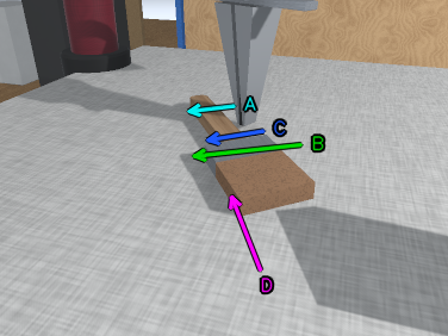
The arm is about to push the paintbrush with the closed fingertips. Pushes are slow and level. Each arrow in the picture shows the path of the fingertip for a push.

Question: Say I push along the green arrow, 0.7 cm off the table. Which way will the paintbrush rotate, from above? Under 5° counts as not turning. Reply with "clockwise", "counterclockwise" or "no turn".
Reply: clockwise
